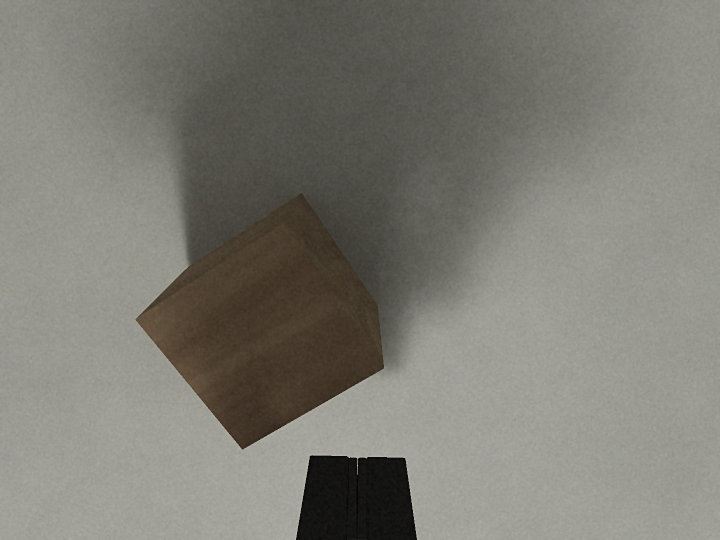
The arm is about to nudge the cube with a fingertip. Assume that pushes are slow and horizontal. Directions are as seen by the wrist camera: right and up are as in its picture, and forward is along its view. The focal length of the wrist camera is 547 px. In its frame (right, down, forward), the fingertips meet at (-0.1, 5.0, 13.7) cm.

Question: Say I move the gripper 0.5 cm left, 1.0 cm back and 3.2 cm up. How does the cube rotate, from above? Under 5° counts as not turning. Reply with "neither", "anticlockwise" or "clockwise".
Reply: anticlockwise

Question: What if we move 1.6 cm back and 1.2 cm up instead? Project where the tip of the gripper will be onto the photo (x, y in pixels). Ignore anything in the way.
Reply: (356, 439)

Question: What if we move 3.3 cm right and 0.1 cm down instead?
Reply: (488, 471)

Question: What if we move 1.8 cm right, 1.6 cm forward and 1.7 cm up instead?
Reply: (422, 386)

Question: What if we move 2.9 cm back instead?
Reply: (356, 522)
